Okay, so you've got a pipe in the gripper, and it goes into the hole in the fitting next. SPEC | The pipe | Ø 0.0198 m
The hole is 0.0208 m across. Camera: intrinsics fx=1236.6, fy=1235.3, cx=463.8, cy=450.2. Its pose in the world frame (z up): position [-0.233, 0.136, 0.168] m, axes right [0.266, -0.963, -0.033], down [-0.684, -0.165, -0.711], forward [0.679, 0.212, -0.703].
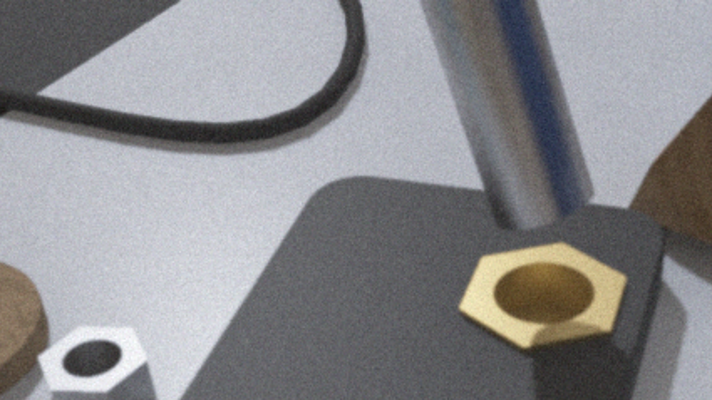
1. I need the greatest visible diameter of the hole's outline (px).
102
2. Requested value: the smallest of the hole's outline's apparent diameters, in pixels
62
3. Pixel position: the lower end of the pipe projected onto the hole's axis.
[545, 207]
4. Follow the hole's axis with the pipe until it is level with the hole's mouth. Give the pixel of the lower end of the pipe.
[543, 293]
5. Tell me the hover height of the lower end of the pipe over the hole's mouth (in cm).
2.04
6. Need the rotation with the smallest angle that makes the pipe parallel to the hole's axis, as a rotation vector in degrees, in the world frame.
[21, -10, 0]
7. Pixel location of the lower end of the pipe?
[544, 207]
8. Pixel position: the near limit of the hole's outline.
[543, 324]
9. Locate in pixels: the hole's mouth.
[543, 292]
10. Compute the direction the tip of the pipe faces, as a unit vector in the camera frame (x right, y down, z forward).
[0.33, 0.83, 0.45]
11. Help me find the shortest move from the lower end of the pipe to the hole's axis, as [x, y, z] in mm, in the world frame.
[0.2, 0.0, 0.0]
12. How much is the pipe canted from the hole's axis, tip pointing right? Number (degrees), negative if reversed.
18
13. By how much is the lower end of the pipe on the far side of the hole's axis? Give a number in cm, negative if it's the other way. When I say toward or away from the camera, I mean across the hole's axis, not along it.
-0.02
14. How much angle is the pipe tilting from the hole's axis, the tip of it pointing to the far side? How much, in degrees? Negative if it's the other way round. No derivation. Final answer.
-15
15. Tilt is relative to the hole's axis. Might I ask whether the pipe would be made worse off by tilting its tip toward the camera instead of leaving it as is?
Yes
